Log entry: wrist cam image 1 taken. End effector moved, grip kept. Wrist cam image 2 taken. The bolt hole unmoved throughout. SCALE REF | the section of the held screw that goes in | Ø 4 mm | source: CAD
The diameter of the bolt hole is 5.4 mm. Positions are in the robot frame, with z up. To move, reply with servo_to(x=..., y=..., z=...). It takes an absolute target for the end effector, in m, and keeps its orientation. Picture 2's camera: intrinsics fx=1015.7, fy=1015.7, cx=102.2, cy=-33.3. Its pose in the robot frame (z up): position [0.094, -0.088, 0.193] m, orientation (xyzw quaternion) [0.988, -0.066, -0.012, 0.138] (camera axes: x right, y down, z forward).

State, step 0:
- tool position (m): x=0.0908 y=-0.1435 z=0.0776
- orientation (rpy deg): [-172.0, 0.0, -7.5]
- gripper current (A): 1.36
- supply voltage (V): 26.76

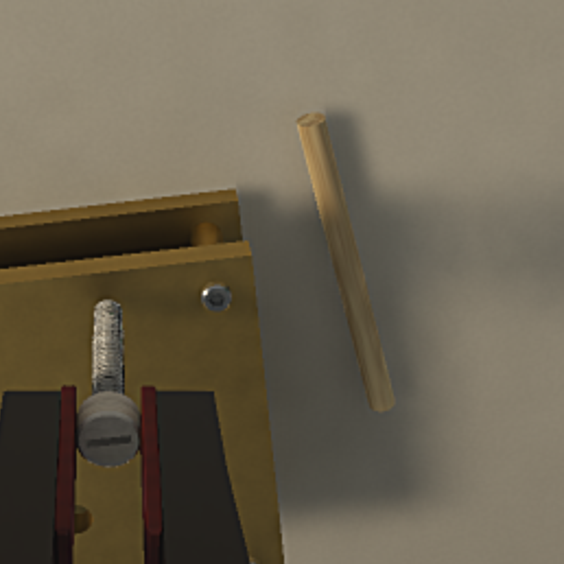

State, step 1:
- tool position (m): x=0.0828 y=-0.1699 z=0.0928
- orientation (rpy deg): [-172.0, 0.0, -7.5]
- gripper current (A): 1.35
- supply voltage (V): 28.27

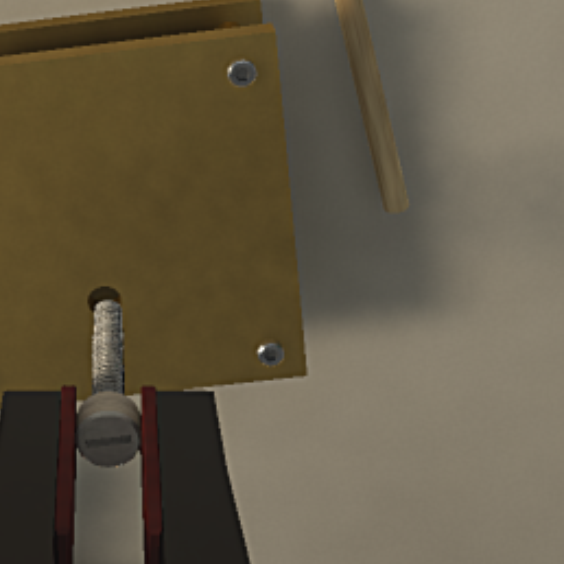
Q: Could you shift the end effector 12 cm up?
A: servo_to(x=0.0828, y=-0.1699, z=0.2128)

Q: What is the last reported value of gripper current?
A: 1.35 A

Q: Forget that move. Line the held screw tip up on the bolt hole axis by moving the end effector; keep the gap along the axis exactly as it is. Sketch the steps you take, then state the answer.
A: Now at x=0.0828 y=-0.1699 z=0.0928
Move by x=-0.0019 y=-0.0100 z=0.0000
x: 0.0828 - 0.0019 = 0.0809
y: -0.1699 - 0.0100 = -0.1799
z: 0.0928 + 0.0000 = 0.0928
Answer: servo_to(x=0.0809, y=-0.1799, z=0.0928)
